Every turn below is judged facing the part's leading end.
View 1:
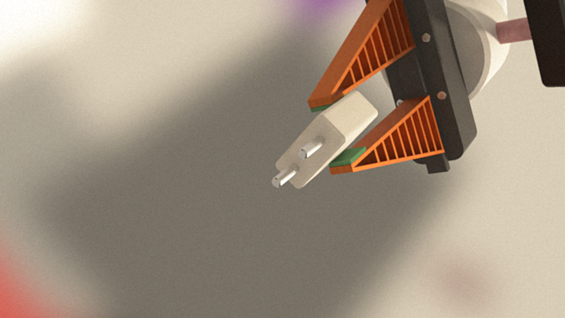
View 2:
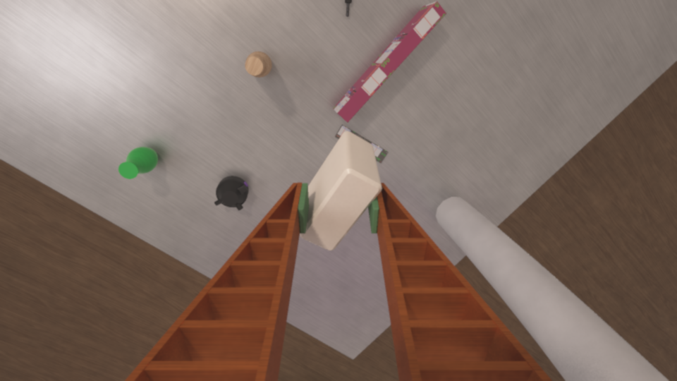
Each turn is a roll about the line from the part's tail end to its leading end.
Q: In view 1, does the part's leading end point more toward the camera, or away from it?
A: Toward
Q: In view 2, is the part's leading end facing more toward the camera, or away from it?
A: Away
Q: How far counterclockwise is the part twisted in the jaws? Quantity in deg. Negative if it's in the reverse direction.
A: 31
